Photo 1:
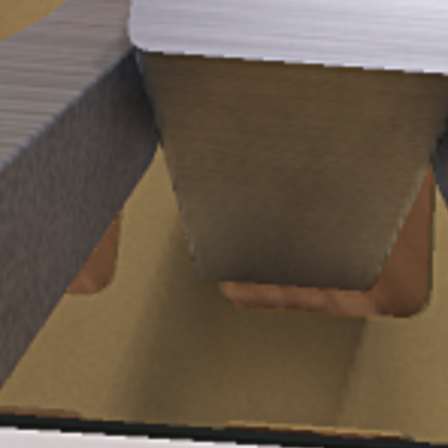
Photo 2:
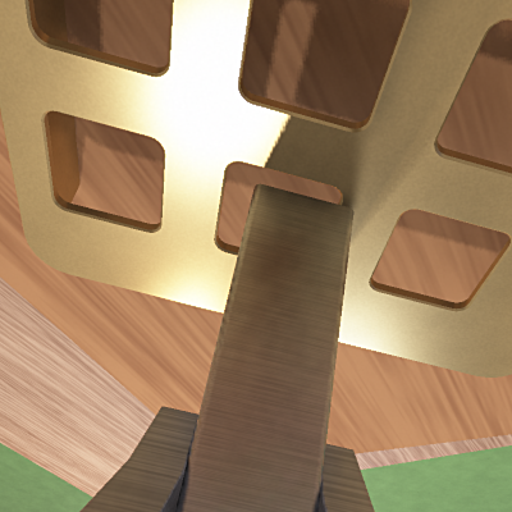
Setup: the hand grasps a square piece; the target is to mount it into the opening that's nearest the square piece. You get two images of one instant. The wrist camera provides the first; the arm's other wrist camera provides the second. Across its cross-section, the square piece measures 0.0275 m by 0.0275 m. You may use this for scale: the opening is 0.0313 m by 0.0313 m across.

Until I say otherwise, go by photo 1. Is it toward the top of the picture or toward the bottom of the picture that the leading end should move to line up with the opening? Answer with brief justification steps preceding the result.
Leading end at (292, 194), opening at (331, 207)
Gap along the axis ≈ 1.8 mm
Pushed straight in, it lands at (292, 196)
Its miss has a component of 10.2 px toward the top of the picture
Scale that way ≈ 6.48 px/mm
Offset = 10.2 / 6.48 = 1.6 mm
=> Down
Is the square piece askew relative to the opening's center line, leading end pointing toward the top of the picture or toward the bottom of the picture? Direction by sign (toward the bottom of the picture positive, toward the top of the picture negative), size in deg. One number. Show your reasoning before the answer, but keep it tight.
Leading end at (292, 194)
50 mm back along its center line: (299, 113)
If it were straight, that would be at (301, 116)
The difference has a component of 2.9 px toward the top of the picture
At about 7.95 px/mm, that's 2.9 / 7.95 = 0.4 mm
Its rear end leans asin(0.4 / 50) = 0° that way
=> 0
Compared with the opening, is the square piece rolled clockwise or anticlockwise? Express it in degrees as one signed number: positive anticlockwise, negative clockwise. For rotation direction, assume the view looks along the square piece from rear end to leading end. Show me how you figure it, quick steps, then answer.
Across its leading end, its midline runs from (203, 188) to (381, 201)
Matched to the opening, that would run from (203, 188) to (381, 200)
So it's rolled about 0°
=> 0
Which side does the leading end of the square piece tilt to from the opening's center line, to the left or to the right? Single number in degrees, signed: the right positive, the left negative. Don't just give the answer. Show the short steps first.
Leading end at (292, 194)
50 mm back along its center line: (299, 113)
If it were straight, that would be at (301, 116)
The difference has a component of 2.7 px to the left
At about 8.08 px/mm, that's 2.7 / 8.08 = 0.3 mm
Its rear end leans asin(0.3 / 50) = 0° that way
=> 0
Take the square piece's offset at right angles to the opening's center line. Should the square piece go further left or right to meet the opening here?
right
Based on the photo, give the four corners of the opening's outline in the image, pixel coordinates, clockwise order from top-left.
(239, 101), (435, 115), (427, 318), (220, 304)
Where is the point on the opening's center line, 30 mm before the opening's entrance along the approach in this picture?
(341, 166)
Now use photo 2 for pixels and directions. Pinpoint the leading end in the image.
(294, 234)
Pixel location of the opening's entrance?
(275, 221)
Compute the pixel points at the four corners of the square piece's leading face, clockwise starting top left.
(255, 182), (355, 209), (327, 279), (239, 257)
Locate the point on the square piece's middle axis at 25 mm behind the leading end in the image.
(282, 300)
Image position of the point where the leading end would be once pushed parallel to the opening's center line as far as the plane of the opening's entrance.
(295, 230)
